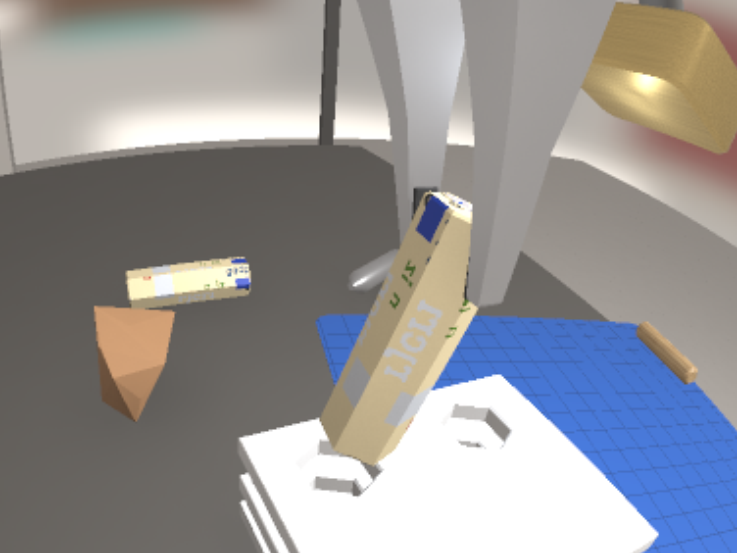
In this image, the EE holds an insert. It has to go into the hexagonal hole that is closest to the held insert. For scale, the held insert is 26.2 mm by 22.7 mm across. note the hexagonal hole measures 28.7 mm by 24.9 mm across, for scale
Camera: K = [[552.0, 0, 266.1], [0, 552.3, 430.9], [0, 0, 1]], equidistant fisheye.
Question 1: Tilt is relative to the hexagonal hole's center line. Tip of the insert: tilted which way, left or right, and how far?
15.7° to the left
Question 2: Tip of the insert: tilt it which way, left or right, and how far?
15.7° to the right
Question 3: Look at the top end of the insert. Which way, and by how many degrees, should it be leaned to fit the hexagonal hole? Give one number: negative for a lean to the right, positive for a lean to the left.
+15.7°
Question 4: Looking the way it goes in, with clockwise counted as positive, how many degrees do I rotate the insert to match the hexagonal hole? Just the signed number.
-5.3
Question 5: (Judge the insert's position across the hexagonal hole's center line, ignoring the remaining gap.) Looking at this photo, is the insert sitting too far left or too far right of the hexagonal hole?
It's sitting too far right.
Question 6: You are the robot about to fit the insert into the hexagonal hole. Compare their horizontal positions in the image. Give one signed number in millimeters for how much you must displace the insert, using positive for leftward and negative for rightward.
+4.5 mm
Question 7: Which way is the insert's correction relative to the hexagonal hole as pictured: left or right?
Left
